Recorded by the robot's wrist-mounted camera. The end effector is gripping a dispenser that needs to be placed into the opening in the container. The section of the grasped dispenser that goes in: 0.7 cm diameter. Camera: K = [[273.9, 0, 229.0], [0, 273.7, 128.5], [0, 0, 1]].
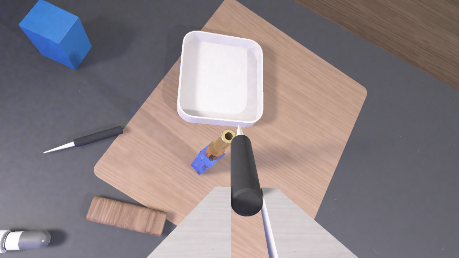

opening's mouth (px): x=228, y=136
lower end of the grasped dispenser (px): x=239, y=125
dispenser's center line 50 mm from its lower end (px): x=241, y=148
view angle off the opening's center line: 19.1 degrees
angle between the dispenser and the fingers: 0.0 degrees
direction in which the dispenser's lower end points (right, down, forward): [0.01, -0.29, 0.96]
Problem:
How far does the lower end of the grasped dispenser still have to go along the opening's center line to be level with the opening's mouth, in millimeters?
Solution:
Can't tell exactly from this far: roughly 35 to 61 mm. A closer look would settle it.
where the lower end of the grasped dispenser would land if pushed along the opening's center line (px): x=226, y=138
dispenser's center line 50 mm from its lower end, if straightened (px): x=261, y=102
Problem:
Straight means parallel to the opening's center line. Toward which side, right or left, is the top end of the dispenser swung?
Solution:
left
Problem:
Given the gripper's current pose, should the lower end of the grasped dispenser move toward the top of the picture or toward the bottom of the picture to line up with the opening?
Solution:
up
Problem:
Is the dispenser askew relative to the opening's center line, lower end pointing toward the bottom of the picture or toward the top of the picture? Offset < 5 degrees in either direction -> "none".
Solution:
up
